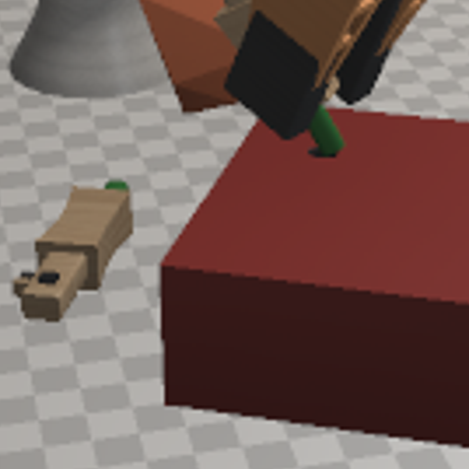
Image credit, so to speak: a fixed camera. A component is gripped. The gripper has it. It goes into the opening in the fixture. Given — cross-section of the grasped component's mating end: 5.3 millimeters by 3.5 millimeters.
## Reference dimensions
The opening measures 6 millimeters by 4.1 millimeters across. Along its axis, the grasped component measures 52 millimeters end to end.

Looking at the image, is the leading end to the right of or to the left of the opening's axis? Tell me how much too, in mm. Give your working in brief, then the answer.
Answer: Leading end at [334, 150], opening at [322, 152]
Gap along the axis ≈ 1.4 mm
Pushed straight in, it lands at [334, 156]
Its miss has a component of 11.4 px to the right
Scale that way ≈ 4.98 px/mm
Offset = 11.4 / 4.98 = 2.3 mm
Answer: Right, 2.3 mm
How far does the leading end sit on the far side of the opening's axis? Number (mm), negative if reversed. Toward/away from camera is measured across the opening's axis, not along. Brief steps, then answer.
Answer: Leading end at [334, 150], opening at [322, 152]
Gap along the axis ≈ 1.4 mm
Pushed straight in, it lands at [334, 156]
Its miss has a component of 4.2 px nearer to the camera
Scale that way ≈ 2.21 px/mm
Offset = 4.2 / 2.21 = 1.9 mm
Answer: -1.9
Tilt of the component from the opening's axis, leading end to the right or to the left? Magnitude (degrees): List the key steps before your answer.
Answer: Leading end at [334, 150]
10 mm back along its center line: [310, 107]
If it were straight, that would be at [334, 104]
The difference has a component of 23.8 px to the left
At about 5.04 px/mm, that's 23.8 / 5.04 = 4.7 mm
Its top leans asin(4.7 / 10) = 28° that way, so its leading end points to the right
Answer: Right, 28°
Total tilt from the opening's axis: 29°
